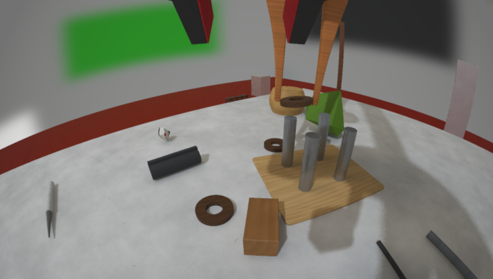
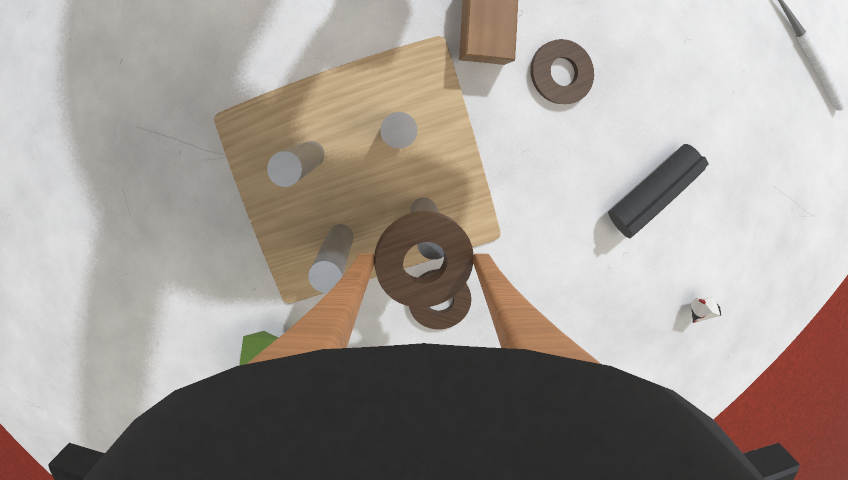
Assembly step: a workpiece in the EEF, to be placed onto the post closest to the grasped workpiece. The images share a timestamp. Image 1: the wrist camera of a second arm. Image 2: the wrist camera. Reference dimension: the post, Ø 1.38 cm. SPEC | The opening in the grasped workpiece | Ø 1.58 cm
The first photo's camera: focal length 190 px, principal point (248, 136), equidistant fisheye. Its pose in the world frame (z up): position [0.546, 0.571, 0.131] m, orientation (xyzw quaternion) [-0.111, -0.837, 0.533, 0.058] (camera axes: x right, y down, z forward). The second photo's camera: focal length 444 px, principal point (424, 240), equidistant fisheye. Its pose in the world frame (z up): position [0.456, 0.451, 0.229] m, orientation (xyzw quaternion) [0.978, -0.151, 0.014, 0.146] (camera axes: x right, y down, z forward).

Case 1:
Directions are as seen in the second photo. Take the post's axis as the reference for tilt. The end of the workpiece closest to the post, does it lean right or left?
It leans left.
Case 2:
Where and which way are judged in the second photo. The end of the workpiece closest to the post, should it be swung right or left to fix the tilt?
It should be swung right.
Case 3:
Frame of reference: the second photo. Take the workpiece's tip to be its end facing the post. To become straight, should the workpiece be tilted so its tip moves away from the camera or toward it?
It should be tilted so its tip moves away from the camera.
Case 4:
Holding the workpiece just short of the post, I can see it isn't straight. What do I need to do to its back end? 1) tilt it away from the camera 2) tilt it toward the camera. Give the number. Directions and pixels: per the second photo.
2
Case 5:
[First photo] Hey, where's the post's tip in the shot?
(290, 117)
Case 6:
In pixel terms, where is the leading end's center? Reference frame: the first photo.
(296, 103)
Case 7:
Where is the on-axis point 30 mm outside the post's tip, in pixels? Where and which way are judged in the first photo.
(292, 90)
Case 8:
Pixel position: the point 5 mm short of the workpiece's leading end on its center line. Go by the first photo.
(296, 99)
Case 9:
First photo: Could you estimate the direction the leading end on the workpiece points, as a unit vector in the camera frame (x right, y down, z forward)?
[0.14, 0.92, 0.36]
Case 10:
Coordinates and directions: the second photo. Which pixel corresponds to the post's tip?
(434, 243)
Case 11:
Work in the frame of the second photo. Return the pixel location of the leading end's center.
(422, 257)
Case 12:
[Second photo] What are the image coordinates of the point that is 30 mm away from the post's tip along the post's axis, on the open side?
(443, 269)
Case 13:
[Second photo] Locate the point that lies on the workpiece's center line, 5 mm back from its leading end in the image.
(425, 263)
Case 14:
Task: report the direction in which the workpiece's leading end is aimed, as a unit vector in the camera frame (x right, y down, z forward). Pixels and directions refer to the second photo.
[-0.19, -0.34, 0.92]
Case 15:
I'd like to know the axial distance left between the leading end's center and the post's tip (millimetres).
15.6
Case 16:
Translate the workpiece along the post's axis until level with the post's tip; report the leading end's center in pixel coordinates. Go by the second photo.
(419, 245)
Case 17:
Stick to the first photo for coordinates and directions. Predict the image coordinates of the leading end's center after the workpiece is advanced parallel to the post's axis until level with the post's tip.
(295, 117)
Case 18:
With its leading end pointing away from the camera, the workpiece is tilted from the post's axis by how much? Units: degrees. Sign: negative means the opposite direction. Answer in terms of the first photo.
-2
